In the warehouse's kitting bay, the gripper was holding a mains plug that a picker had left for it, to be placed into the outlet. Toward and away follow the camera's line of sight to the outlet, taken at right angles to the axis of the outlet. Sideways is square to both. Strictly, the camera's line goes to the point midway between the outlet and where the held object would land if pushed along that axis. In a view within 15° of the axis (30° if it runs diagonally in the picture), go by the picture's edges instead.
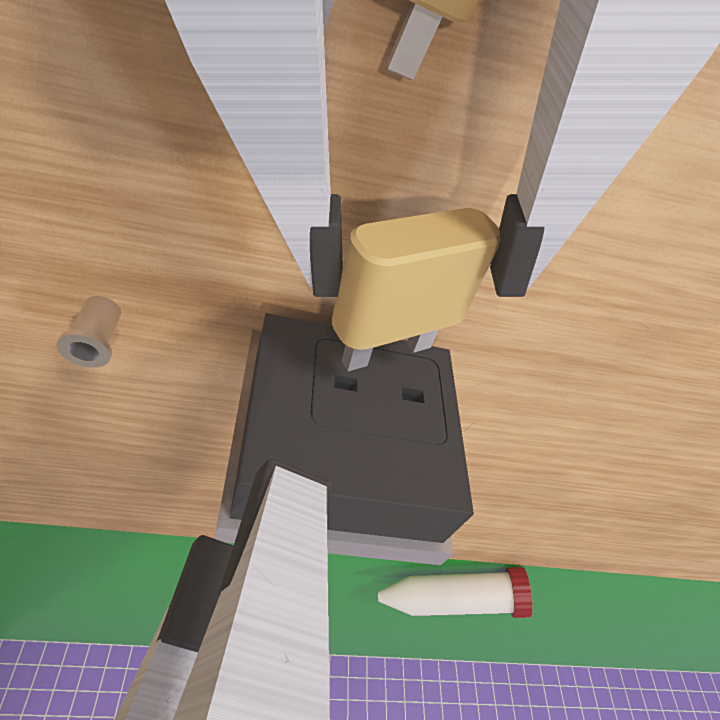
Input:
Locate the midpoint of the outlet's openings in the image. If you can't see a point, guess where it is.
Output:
(380, 389)

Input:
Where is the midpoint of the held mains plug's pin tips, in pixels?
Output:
(387, 355)

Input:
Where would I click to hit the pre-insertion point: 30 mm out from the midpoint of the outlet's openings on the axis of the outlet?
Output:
(413, 325)

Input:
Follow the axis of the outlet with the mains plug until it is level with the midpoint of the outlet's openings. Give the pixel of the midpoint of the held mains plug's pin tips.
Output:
(372, 384)

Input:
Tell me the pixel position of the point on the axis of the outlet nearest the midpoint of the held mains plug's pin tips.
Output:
(395, 359)

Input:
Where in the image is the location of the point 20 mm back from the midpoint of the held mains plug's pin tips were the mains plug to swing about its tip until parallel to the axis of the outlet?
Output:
(410, 307)

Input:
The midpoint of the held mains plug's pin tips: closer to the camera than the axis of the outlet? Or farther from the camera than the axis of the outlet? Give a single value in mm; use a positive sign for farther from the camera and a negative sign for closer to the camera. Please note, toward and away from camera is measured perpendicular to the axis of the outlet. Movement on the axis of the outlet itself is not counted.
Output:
0

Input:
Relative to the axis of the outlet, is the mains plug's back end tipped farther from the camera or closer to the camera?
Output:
closer

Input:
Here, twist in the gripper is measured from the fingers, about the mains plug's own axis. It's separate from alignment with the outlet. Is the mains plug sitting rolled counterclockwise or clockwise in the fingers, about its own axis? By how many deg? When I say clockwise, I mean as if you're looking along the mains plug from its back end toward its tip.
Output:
27° counterclockwise

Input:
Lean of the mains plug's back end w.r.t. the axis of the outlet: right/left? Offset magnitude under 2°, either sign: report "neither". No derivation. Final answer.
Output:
left

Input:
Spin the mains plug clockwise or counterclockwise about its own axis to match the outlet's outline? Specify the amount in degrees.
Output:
27° clockwise

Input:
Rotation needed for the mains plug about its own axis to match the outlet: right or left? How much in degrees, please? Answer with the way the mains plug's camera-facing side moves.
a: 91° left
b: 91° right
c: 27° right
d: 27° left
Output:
d

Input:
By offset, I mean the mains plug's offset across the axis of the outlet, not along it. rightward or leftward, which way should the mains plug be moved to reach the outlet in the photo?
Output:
rightward

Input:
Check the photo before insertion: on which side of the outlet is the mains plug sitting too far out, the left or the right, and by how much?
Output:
The left, 3 mm
